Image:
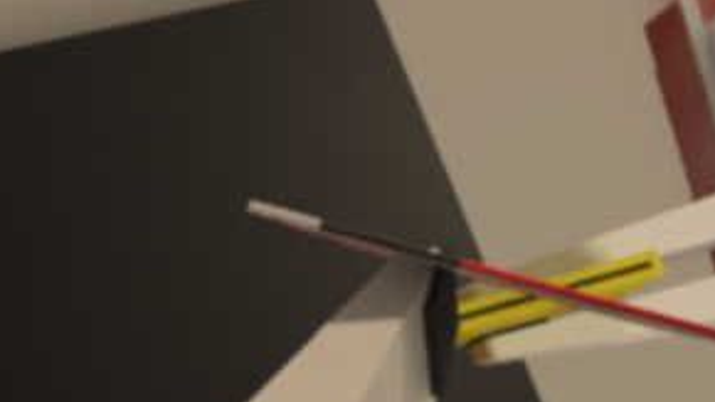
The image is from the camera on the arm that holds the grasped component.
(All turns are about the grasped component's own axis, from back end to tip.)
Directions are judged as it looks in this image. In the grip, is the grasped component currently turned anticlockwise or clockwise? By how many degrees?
clockwise, 16.1°
